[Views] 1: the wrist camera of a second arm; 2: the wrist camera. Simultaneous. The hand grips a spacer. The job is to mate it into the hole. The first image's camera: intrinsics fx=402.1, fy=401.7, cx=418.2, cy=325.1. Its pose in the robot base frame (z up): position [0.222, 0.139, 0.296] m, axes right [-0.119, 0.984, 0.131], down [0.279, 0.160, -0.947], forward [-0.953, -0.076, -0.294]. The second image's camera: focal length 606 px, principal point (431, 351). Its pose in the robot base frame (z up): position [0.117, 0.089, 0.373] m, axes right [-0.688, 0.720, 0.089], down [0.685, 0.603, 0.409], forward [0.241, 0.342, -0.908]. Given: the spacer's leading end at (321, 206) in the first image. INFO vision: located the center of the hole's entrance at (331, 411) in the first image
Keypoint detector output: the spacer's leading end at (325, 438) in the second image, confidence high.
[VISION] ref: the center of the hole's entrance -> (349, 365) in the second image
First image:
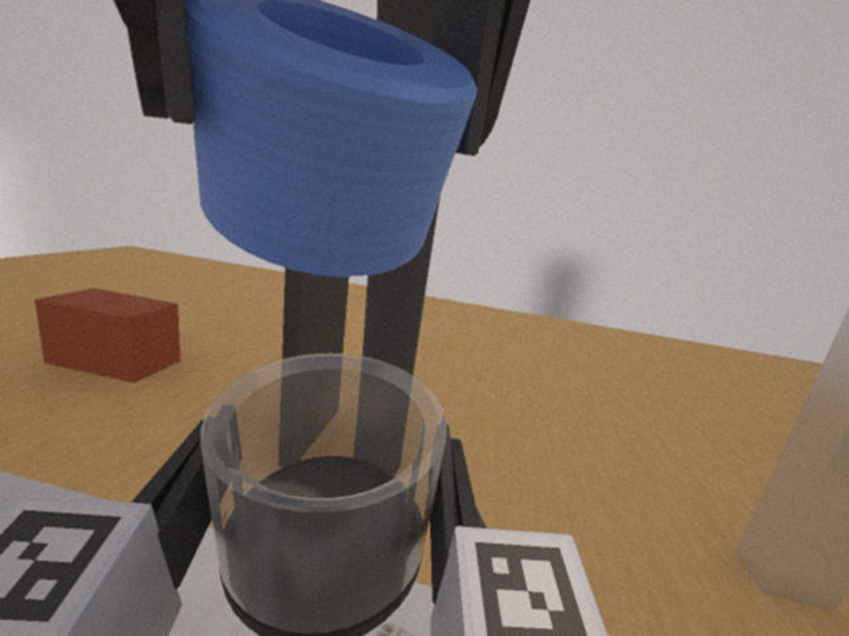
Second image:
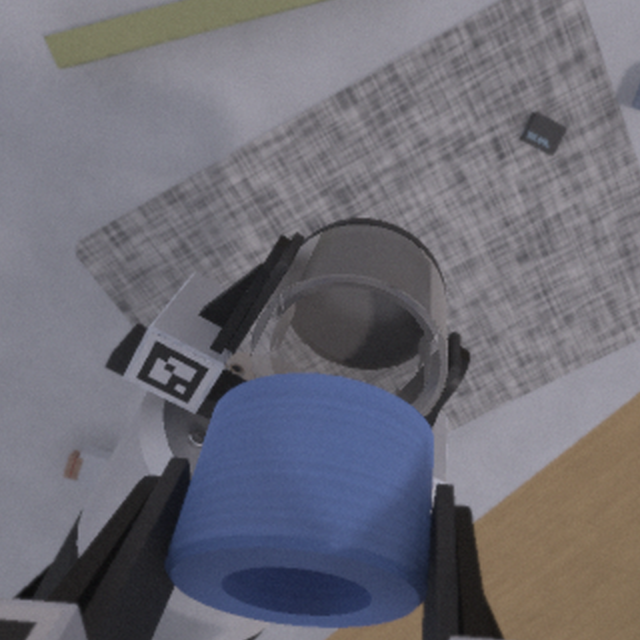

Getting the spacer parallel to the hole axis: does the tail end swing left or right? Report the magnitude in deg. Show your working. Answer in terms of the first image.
Leading end at (321, 206)
20 mm back along its center line: (342, 60)
If it were straight, that would be at (324, 52)
The difference has a component of 18.0 px right
At about 8.2 px/mm, that's 18.0 / 8.2 = 2.2 mm
Its tail end leans asin(2.2 / 20) = 6° that way, so its leading end points left
Answer: Left, 6°
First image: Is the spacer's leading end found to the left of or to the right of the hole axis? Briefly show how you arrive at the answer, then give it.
Leading end at (321, 206), hole at (331, 411)
Gap along the axis ≈ 33.4 mm
Pushed straight in, it lands at (318, 386)
Its miss has a component of 14.1 px left
Scale that way ≈ 5.63 px/mm
Offset = 14.1 / 5.63 = 2.5 mm
Answer: Left
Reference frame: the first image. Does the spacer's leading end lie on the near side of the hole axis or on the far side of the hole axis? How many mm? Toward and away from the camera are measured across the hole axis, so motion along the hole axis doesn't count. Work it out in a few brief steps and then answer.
The first image: leading end at (321, 206), hole at (331, 411)
The second image: leading end at (325, 438), hole at (349, 365)
Let g be the gap along the axis, d the offset away from the first image's camera, and s the offset to the right in the first image
s ≈ -2.5 mm
In the first image it looks 30.9 mm out along the axis: 0.78 g + 0.62 d + 0.01 s = 30.9
In the second image it looks 11.6 mm out along the axis: 0.55 g - 0.82 d + 0.15 s = 11.6
Solving: g = 33.4 mm, d = 7.8 mm
Answer: Far side, 7.8 mm
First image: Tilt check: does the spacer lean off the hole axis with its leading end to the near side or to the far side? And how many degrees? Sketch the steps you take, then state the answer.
If it were straight, the spacer would be seen about 79° from end-on
It's seen about 60° from end-on
Its tail end leans 79 - 60 = 19° to the near side, so its leading end points to the far side
Answer: Far side, 19°
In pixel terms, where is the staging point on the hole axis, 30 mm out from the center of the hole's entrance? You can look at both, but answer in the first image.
(338, 242)
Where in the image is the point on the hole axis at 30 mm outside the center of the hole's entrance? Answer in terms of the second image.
(327, 463)
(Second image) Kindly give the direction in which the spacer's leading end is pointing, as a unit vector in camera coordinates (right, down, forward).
[0.05, -0.78, 0.63]
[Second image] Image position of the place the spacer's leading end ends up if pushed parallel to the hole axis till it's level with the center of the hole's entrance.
(351, 332)
